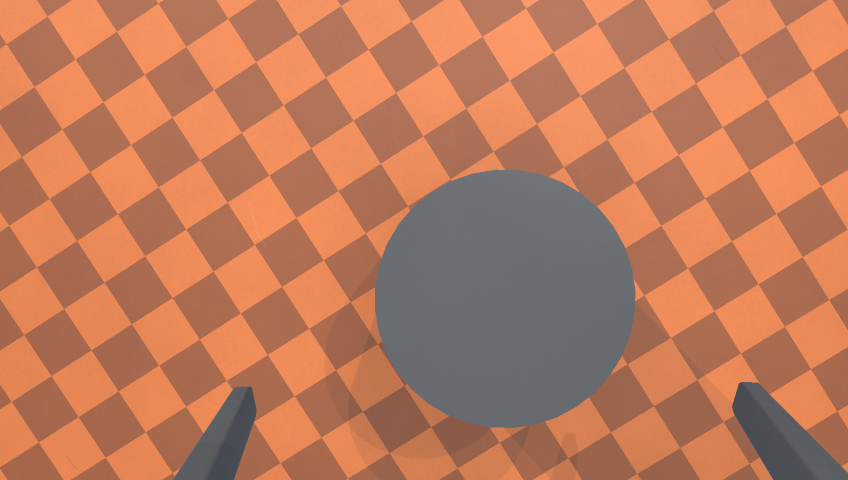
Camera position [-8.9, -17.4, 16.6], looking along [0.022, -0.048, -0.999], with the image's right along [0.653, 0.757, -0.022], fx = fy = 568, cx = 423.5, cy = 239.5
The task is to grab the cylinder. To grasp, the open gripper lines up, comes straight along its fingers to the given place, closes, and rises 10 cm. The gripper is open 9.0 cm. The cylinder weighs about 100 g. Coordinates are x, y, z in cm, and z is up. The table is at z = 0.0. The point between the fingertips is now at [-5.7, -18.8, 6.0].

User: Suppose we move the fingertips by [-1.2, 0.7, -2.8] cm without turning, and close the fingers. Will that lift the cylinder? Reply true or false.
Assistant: true

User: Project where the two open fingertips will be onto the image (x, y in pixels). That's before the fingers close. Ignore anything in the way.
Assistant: [280, 301] and [662, 296]

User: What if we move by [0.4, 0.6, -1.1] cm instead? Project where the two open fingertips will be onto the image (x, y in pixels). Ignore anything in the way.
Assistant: [304, 377] and [741, 373]

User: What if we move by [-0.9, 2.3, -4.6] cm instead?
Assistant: [350, 262] and [689, 257]
